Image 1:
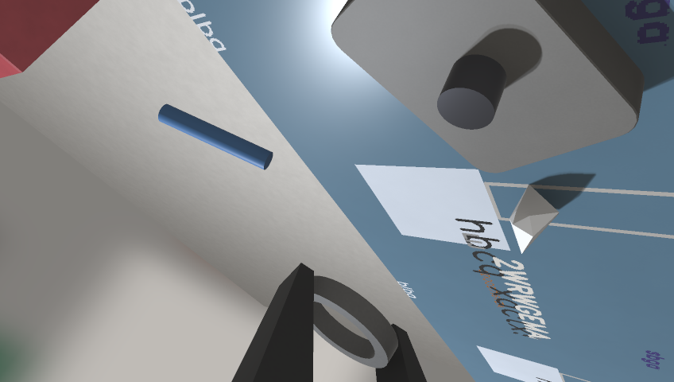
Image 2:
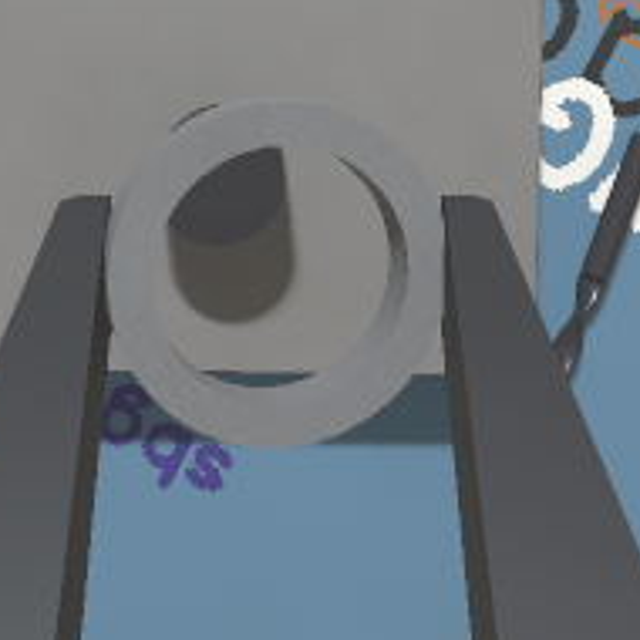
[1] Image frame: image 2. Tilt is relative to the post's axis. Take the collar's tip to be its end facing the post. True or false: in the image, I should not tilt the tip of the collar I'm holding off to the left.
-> True
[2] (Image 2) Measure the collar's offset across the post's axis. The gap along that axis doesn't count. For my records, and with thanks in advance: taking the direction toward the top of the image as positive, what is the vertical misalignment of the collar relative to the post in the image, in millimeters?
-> +2 mm
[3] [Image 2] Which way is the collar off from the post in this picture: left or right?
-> right
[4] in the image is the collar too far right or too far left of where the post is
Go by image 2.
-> too far right
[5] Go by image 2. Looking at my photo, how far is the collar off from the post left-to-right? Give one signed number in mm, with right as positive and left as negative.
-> +9 mm
